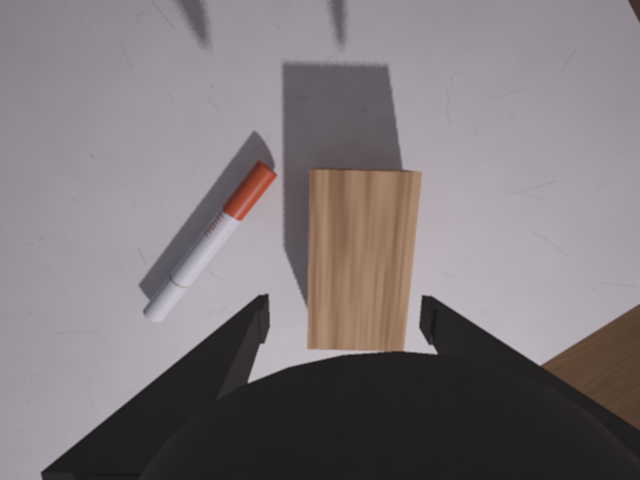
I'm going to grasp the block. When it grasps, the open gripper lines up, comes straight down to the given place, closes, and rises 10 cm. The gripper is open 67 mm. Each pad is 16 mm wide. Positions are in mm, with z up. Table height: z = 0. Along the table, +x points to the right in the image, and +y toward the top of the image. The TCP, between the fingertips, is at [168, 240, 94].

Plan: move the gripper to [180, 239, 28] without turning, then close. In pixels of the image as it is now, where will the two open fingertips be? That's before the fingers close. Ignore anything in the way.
[305, 263] and [408, 264]

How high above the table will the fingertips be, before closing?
28 mm

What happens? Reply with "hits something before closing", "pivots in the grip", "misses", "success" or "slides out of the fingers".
success
